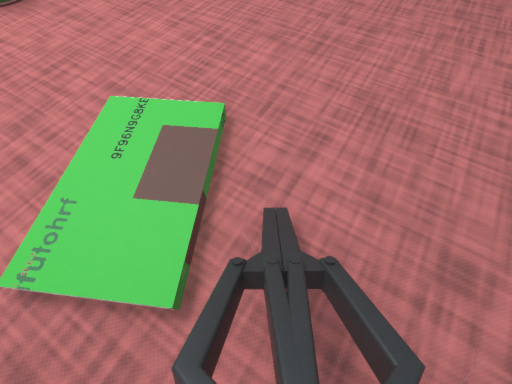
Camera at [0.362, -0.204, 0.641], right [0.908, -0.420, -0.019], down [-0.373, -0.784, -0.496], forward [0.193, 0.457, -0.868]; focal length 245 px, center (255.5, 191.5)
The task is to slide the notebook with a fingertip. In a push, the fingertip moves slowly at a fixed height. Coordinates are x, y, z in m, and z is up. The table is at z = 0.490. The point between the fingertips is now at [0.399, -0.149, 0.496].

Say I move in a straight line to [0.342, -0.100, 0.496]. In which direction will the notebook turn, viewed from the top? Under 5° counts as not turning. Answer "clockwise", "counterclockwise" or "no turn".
no turn
